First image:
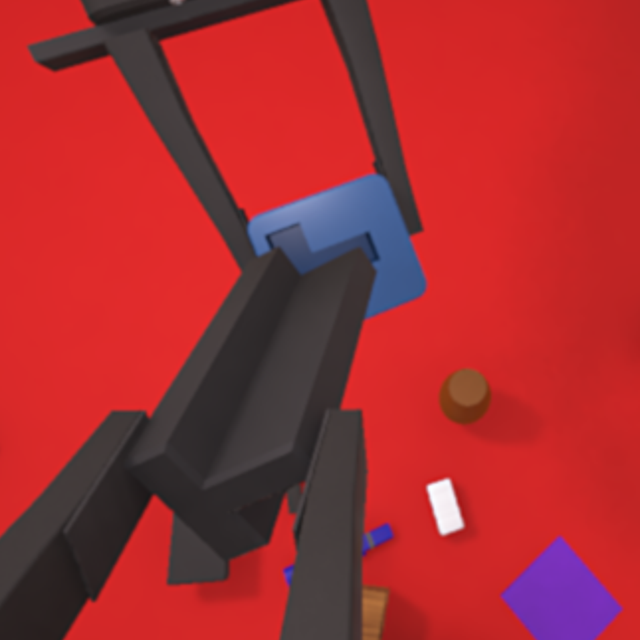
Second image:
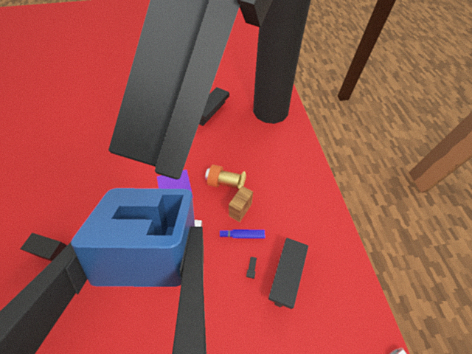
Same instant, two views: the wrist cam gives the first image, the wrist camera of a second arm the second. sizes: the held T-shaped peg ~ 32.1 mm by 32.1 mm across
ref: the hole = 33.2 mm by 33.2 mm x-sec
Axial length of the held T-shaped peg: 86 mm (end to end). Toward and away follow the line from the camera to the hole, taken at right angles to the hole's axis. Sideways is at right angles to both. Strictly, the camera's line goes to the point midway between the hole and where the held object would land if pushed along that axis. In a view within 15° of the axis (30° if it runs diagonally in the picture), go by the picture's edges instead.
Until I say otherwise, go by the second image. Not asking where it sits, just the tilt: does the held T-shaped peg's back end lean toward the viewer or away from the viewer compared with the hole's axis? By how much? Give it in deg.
11° away
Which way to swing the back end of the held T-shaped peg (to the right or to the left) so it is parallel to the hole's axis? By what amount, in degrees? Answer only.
26° left
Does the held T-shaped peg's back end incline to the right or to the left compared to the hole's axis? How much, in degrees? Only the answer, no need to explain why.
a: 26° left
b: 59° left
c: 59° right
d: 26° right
d
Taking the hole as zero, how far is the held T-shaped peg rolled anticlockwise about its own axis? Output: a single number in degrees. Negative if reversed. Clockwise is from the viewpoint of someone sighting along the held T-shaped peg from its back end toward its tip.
10
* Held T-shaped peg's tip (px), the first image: (324, 278)
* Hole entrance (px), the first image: (329, 262)
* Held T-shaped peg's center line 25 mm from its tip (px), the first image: (306, 322)
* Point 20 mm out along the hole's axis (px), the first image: (330, 265)
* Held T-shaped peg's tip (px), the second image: (145, 162)
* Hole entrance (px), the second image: (146, 212)
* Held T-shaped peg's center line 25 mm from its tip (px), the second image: (161, 111)
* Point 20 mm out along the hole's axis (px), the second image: (140, 180)
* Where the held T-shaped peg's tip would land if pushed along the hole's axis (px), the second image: (154, 209)
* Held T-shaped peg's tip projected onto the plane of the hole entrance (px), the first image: (323, 273)
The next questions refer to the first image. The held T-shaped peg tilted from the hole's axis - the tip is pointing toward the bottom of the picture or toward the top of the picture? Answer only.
Up
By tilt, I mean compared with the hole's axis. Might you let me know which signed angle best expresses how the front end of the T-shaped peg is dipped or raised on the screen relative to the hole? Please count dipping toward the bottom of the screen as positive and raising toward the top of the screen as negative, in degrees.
-25°
